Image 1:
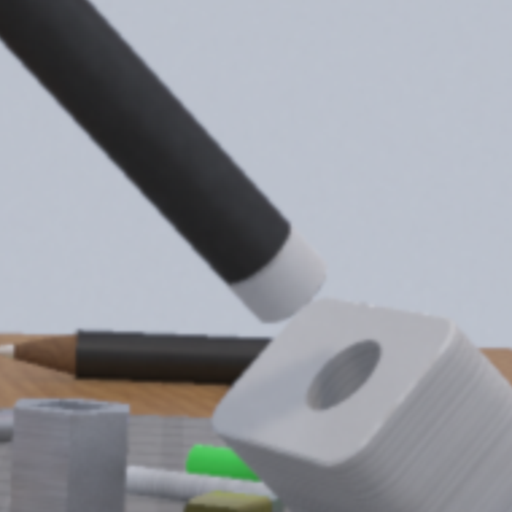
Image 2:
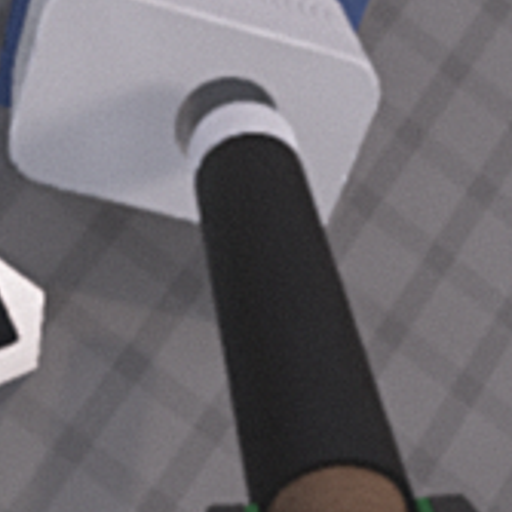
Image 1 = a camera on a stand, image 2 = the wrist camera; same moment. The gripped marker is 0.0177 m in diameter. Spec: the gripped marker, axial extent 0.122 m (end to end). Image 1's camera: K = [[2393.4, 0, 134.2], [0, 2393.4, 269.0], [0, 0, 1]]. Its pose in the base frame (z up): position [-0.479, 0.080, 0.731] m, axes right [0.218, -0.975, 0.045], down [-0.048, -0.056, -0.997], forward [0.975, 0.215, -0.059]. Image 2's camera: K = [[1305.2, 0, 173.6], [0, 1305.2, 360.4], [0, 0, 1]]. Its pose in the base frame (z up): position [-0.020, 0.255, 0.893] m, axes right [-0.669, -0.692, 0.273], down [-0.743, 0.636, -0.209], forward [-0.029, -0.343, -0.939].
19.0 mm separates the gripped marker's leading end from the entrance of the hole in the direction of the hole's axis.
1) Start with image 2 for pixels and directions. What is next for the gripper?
Shift the gripped marker 1.3 mm left and 4.3 mm to the far side. Then push it straight in.
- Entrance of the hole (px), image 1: (343,375)
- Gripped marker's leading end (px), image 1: (295,294)
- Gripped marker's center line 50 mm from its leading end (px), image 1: (132,117)
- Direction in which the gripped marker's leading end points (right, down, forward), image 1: [0.65, 0.68, 0.34]
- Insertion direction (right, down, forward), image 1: [0.64, 0.68, 0.35]
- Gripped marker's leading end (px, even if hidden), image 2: (241,149)
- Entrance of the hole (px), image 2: (227,126)
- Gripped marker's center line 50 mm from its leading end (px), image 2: (281,308)
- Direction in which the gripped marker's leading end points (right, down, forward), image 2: [-0.07, -0.56, 0.82]
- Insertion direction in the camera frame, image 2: [-0.07, -0.57, 0.82]
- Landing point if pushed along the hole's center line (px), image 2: (228,103)
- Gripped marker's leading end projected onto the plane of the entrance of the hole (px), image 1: (353,358)
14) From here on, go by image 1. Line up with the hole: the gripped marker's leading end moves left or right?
Left
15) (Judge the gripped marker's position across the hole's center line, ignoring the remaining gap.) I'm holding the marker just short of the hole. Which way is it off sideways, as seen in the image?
Right.
